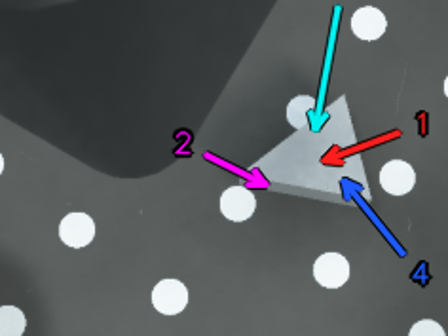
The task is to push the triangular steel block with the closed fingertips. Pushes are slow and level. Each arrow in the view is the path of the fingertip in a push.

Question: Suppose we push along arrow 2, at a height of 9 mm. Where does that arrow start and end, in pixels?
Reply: From [206, 155] to [265, 184]

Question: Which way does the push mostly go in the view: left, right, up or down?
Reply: right

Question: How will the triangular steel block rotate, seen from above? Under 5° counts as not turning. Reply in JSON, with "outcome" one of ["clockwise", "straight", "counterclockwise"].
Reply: {"outcome": "counterclockwise"}
